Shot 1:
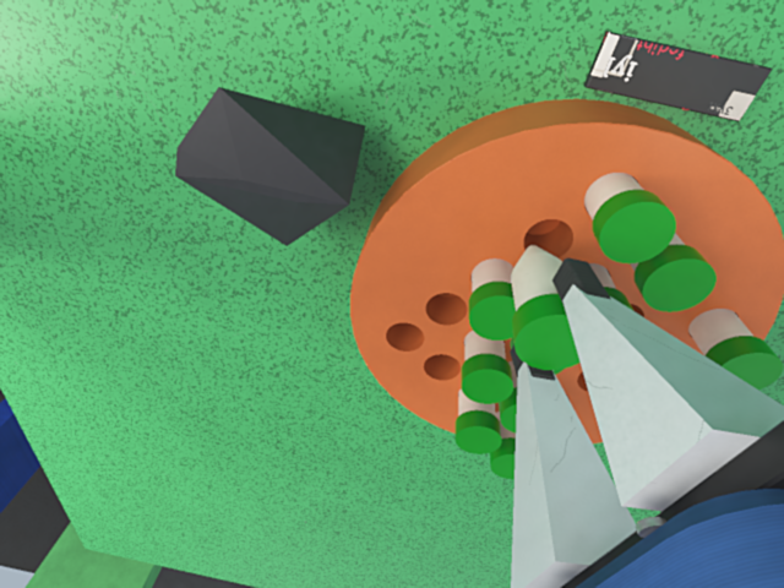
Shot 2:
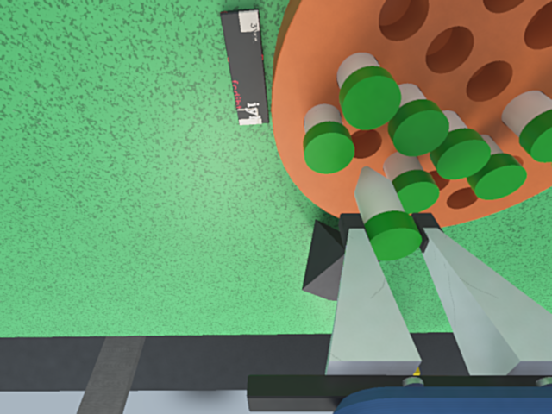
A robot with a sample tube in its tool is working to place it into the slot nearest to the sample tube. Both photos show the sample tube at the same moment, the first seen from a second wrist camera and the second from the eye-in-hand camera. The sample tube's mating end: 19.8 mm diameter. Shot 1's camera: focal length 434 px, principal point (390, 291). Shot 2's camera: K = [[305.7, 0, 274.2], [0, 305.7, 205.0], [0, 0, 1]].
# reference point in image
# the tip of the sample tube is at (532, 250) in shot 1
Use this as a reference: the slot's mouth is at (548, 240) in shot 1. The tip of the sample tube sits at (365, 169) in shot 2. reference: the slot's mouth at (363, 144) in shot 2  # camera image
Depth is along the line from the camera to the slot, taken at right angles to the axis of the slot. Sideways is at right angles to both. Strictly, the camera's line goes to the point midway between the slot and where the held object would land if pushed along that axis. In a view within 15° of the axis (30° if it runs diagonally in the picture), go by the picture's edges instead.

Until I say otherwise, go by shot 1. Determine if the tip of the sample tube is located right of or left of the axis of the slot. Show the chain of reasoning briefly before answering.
Leading end at (532, 250), slot at (548, 240)
Gap along the axis ≈ 12.3 mm
Pushed straight in, it lands at (528, 235)
Its miss has a component of 17.4 px left
Scale that way ≈ 2.49 px/mm
Offset = 17.4 / 2.49 = 7.0 mm
Answer: left

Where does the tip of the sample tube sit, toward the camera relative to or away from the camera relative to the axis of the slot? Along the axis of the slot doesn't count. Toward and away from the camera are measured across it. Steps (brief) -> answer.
Shot 1: leading end at (532, 250), slot at (548, 240)
Shot 2: leading end at (365, 169), slot at (363, 144)
Let g be the gap along the axis, d the offset away from shot 1's camera, and s the offset to the right in shot 1
s ≈ -7.0 mm
In shot 1 it looks 1.8 mm out along the axis: 0.52 g + 0.85 d + 0.03 s = 1.8
In shot 2 it looks 13.7 mm out along the axis: 0.6 g - 0.17 d - 0.78 s = 13.7
Solving: g = 12.3 mm, d = -5.1 mm
Answer: toward
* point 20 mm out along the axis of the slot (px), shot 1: (556, 266)
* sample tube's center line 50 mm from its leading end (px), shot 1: (552, 336)
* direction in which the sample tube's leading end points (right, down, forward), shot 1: [0.13, -0.61, 0.78]
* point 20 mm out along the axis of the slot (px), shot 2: (371, 165)
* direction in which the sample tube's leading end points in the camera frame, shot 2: [-0.02, -0.71, 0.70]
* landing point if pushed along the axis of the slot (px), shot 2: (361, 156)

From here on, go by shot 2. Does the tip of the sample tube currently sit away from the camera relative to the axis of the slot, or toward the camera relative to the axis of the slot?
away
